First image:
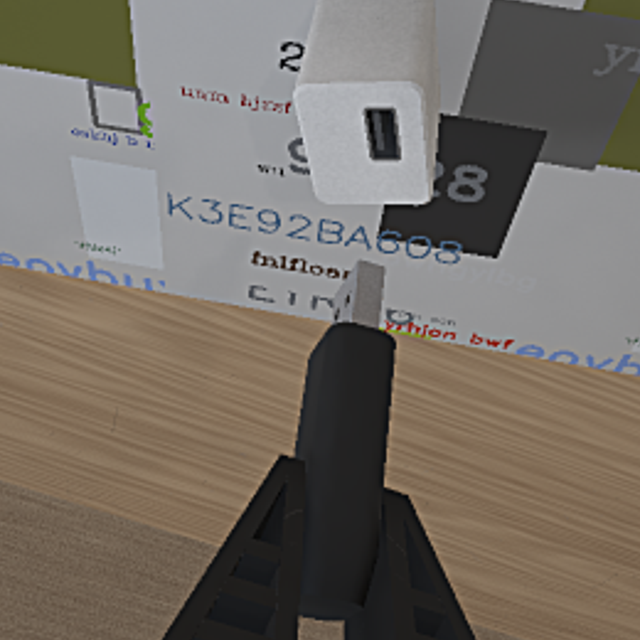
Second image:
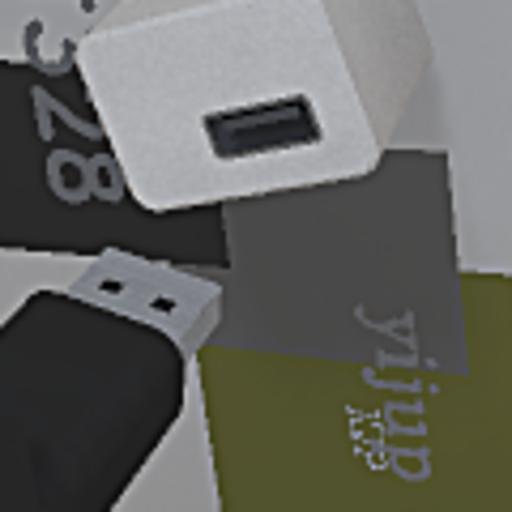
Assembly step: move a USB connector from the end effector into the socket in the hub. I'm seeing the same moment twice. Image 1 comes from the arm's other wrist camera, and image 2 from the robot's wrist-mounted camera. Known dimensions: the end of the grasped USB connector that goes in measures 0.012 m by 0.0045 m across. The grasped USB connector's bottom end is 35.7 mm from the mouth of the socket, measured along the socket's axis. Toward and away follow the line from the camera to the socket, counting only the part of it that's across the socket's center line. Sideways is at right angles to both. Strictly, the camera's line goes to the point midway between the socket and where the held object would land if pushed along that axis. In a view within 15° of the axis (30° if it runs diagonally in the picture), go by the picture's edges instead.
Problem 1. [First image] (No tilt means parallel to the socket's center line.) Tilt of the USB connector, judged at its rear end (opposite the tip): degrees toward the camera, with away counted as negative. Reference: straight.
-5°

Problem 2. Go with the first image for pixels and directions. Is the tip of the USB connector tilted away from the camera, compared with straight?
No

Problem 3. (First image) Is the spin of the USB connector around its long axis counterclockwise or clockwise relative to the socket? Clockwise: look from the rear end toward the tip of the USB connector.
Clockwise

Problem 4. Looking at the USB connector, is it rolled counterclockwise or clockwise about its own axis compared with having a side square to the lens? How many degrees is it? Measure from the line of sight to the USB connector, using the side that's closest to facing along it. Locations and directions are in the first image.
15° clockwise

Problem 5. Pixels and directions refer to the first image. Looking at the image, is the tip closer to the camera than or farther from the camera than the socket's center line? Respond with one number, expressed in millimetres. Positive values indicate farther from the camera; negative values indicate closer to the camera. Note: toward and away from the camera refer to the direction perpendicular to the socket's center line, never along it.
-1.4
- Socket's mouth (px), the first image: (382, 134)
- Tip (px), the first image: (359, 280)
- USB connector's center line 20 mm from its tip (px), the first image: (345, 396)
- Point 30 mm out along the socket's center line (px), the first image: (364, 258)
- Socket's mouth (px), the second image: (261, 128)
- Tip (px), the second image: (162, 283)
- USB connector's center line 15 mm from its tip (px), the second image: (89, 371)
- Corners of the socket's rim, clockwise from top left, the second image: (205, 119), (303, 98), (318, 137), (220, 156)
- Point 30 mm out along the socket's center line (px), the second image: (170, 256)
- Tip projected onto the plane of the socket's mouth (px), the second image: (272, 125)
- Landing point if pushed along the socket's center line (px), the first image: (382, 129)
